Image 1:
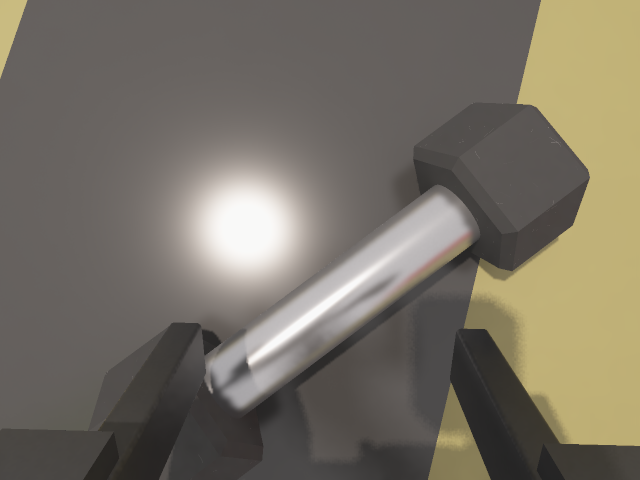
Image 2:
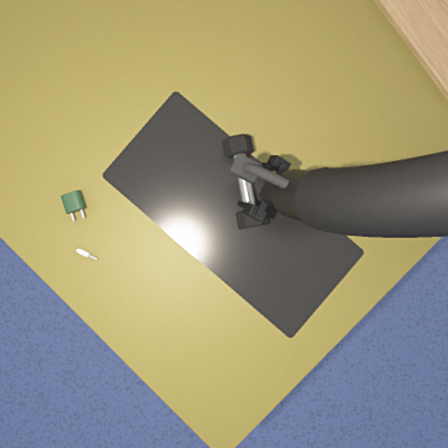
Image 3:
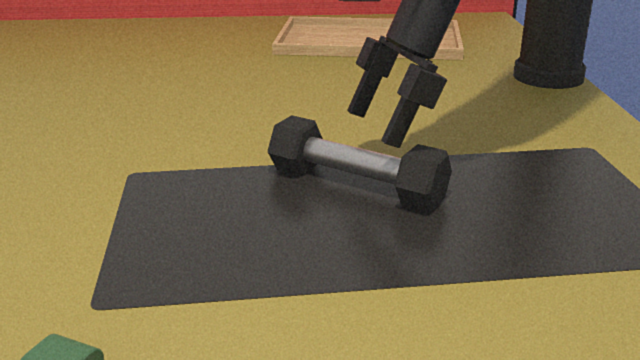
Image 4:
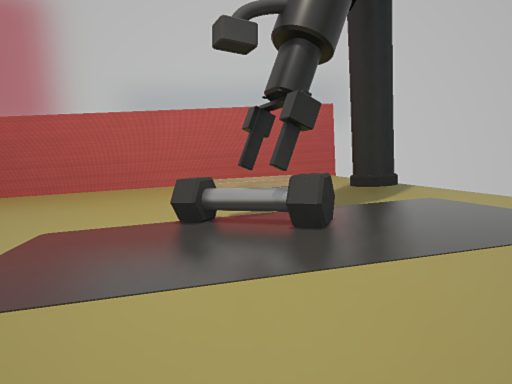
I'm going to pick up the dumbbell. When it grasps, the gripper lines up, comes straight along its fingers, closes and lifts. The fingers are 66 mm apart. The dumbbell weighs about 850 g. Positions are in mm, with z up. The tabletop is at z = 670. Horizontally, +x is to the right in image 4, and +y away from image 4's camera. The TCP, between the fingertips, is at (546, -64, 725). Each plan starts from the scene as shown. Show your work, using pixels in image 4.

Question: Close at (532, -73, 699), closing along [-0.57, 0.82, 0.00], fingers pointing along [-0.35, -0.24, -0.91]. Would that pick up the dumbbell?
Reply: Open fingertips: (230, 193) and (266, 197)
Their height above the table: 29 mm
Way in: a finger hits the dumbbell at (226, 189).
Answer: No.

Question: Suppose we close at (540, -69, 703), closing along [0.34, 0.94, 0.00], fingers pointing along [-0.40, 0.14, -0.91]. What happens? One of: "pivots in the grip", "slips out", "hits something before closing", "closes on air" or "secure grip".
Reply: Open fingertips: (242, 194) and (264, 187)
Their height above the table: 33 mm
Way in: clear.
The fingers overlap it by 7 mm from their tips.
They meet a corner or a slope.
That's too steep for friction to hold.
Answer: slips out

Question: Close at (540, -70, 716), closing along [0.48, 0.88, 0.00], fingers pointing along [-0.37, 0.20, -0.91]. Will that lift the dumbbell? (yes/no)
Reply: Open fingertips: (237, 180) and (269, 175)
Their height above the table: 46 mm
Way in: clear.
Between the pads: nothing. They close 7 mm short of it.
Answer: no
